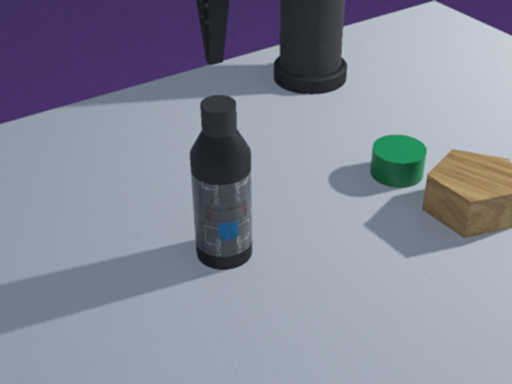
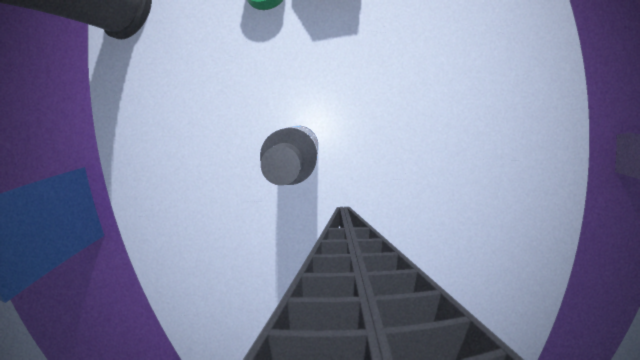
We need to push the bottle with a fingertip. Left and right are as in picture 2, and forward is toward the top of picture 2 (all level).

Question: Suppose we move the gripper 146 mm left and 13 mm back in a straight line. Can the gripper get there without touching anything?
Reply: Yes
